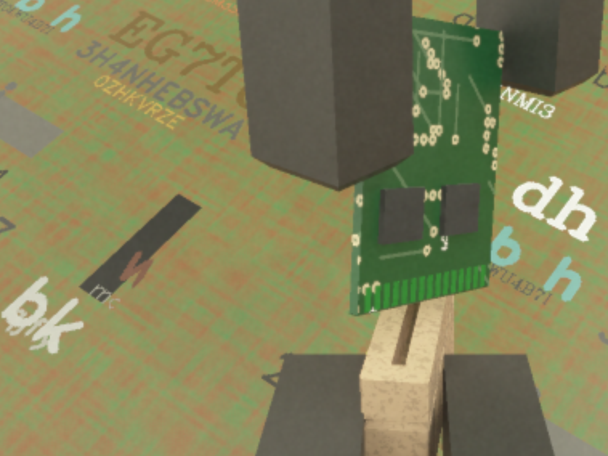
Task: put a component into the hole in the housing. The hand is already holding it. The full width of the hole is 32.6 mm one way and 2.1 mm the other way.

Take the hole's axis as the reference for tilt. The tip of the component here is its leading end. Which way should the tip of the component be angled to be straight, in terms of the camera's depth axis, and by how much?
Away from the camera, 18.2°
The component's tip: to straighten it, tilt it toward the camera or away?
Away, by 18.2°.
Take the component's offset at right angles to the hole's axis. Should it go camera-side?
No.
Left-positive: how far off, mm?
-2.0 mm
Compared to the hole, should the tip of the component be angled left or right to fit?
Right.
